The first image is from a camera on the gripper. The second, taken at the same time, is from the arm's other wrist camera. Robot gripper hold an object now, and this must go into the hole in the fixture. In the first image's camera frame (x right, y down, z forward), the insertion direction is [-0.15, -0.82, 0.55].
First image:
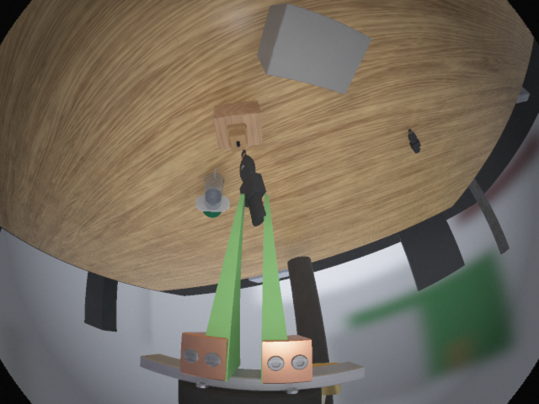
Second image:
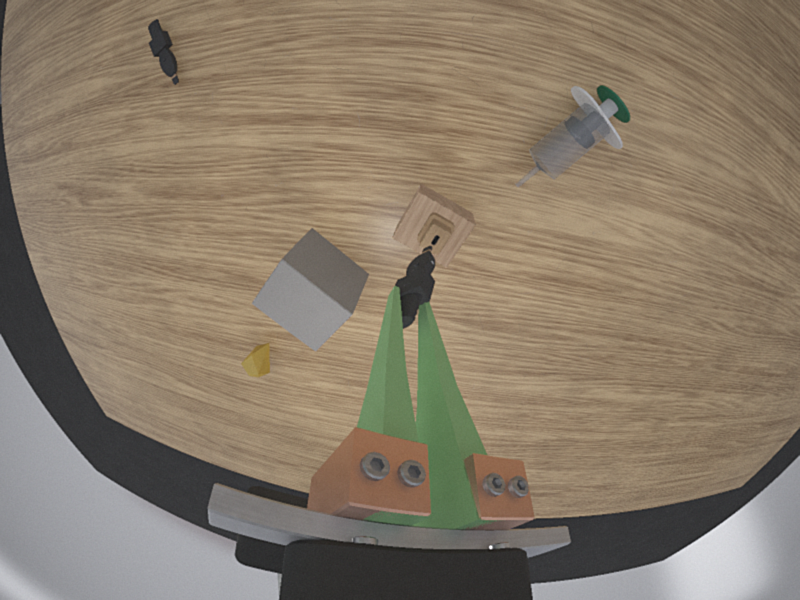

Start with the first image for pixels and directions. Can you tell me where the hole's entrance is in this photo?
(238, 144)
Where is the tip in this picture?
(243, 151)
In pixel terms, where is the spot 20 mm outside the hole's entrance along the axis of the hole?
(239, 160)
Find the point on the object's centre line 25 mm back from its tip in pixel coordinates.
(248, 172)
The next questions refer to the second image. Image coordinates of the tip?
(428, 247)
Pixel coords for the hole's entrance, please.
(435, 240)
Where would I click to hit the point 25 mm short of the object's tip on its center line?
(419, 271)
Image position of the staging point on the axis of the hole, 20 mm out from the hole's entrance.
(434, 254)
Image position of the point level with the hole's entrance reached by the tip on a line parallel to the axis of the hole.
(428, 239)
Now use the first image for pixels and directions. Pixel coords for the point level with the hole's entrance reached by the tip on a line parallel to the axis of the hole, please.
(242, 142)
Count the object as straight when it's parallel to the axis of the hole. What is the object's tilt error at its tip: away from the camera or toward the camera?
The tip is off by 6.6° away from the camera.
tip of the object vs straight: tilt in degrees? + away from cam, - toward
+6.6°
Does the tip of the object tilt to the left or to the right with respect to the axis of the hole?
left
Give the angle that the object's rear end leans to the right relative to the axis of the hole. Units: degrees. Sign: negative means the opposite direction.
4.0
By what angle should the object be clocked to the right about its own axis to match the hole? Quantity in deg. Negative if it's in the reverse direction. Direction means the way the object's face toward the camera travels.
-30.0
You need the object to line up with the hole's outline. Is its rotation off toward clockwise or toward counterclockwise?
It's off toward clockwise.
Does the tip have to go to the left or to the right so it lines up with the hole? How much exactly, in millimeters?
3.3 mm left
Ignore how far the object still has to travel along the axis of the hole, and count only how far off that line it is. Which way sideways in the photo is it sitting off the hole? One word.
right
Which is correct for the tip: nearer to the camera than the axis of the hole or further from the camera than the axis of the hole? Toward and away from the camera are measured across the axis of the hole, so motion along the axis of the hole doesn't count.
nearer
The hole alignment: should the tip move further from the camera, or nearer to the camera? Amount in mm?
1.5 mm further
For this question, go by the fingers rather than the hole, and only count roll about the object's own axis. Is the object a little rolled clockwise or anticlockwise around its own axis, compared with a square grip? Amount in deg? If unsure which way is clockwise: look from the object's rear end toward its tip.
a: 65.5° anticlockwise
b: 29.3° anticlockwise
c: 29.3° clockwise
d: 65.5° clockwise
c
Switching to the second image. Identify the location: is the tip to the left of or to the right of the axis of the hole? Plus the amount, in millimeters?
3.6 mm left
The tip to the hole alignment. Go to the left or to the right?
right
